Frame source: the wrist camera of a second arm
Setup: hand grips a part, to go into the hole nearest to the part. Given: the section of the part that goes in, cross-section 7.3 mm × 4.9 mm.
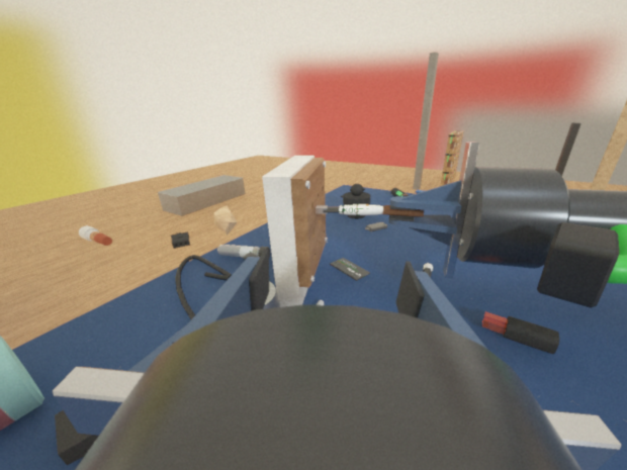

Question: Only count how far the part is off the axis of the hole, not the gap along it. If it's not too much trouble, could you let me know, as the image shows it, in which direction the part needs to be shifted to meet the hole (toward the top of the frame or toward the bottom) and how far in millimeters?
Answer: Toward the top of the frame, 3.3 mm
